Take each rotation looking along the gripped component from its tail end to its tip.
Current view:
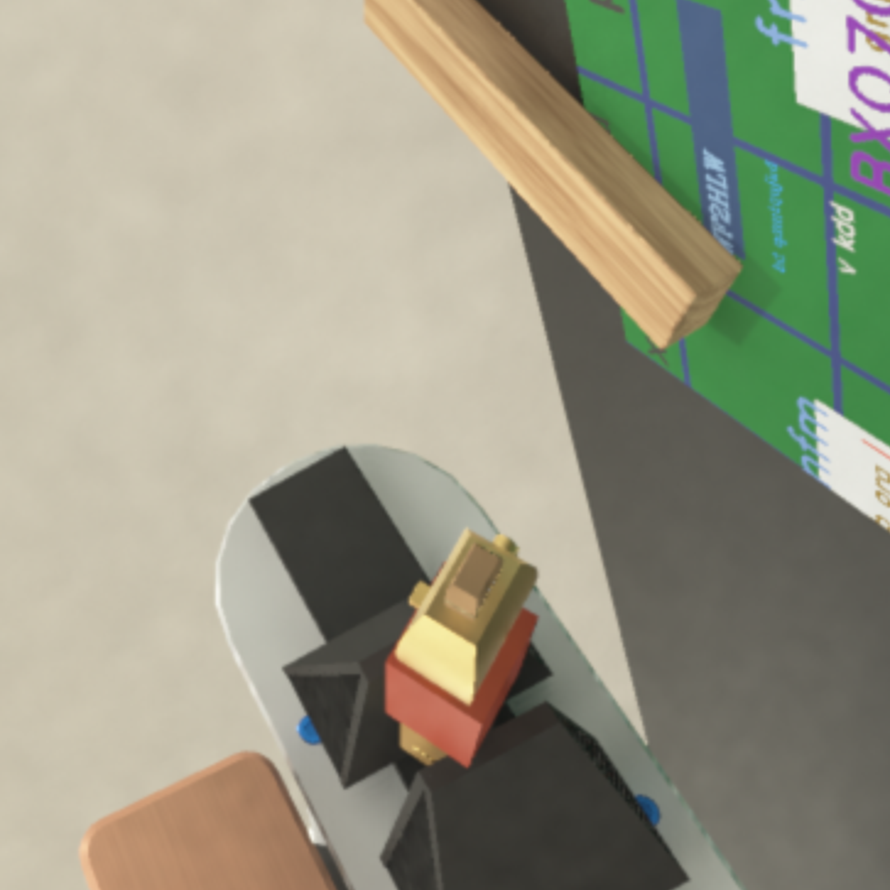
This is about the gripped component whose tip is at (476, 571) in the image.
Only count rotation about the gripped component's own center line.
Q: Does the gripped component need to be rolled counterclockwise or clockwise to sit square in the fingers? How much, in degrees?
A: counterclockwise, 29 degrees
